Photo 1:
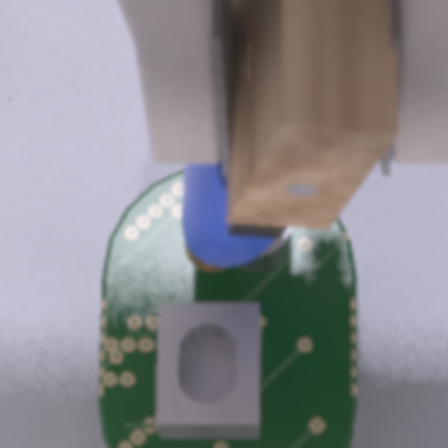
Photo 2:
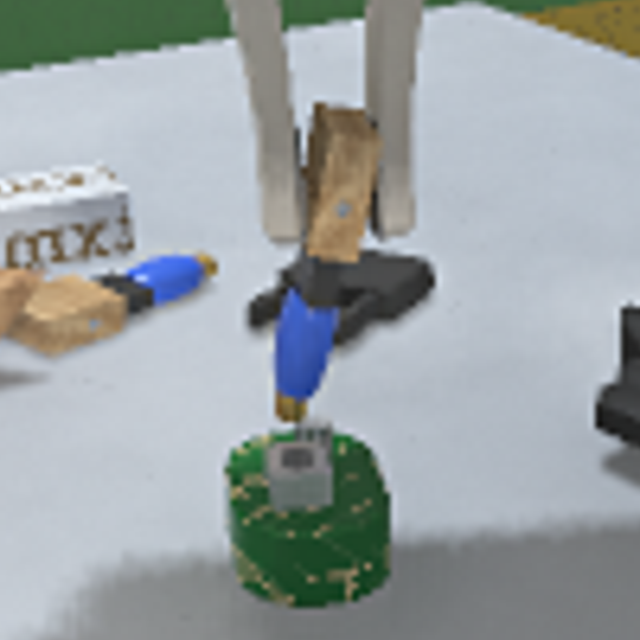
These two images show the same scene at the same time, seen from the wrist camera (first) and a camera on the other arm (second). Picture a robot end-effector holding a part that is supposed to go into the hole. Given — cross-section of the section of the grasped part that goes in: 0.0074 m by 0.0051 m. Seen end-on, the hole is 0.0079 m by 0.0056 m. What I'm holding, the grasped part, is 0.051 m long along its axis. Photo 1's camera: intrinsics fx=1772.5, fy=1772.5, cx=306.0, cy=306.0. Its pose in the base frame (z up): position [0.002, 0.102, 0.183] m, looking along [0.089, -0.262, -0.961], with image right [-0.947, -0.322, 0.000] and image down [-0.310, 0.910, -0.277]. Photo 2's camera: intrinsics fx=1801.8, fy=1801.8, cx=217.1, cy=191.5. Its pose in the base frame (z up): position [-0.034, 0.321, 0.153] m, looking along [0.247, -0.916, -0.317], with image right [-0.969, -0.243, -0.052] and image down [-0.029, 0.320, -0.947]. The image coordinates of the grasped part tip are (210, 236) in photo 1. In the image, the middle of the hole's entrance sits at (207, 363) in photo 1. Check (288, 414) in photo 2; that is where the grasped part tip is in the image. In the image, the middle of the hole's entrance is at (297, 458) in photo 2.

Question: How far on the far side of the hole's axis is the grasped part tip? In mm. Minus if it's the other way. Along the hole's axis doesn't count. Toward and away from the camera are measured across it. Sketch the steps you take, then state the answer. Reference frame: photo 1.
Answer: Photo 1: bottom at (210, 236), hole at (207, 363)
Photo 2: bottom at (288, 414), hole at (297, 458)
Let g be the gap along the axis, d the offset away from photo 1's camera, and s the offset to the right in photo 1
s ≈ 2.5 mm
In photo 1 it looks 11.9 mm out along the axis: 0.25 g + 0.97 d - 0.03 s = 11.9
In photo 2 it looks 7.2 mm out along the axis: 0.89 g + 0.43 d + 0.13 s = 7.2
Solving: g = 2.0 mm, d = 11.8 mm
Answer: 11.8

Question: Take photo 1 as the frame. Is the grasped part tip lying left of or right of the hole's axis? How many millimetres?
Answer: Right, 2.5 mm

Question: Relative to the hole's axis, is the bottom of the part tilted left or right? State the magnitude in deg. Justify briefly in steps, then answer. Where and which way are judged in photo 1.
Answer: Bottom at (210, 236)
30 mm back along its center line: (274, 116)
If it were straight, that would be at (190, 117)
The difference has a component of 83.2 px right
At about 12.48 px/mm, that's 83.2 / 12.48 = 6.7 mm
Its back end leans asin(6.7 / 30) = 13° that way, so its bottom points left
Answer: Left, 13 degrees
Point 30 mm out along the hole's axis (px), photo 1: (187, 270)
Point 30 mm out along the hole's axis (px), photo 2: (290, 285)
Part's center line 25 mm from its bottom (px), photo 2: (316, 275)
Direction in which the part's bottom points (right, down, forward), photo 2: [-0.17, 0.94, 0.28]
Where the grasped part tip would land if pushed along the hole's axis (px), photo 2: (289, 425)
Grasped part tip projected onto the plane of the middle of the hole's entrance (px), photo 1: (211, 242)
